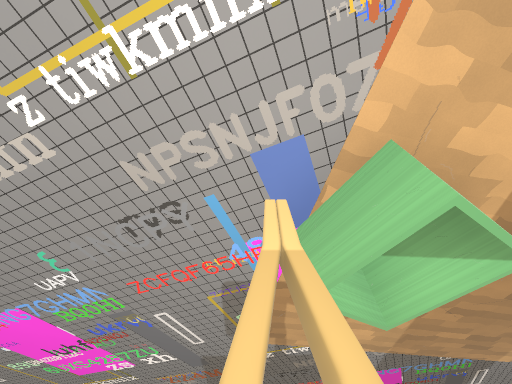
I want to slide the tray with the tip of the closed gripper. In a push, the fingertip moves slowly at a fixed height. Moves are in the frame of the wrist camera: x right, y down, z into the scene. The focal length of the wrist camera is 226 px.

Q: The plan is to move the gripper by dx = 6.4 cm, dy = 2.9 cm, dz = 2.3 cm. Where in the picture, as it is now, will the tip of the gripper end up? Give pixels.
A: [387, 260]

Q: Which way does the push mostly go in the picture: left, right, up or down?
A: right

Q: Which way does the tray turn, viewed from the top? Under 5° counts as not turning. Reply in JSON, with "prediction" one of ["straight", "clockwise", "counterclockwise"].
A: {"prediction": "straight"}
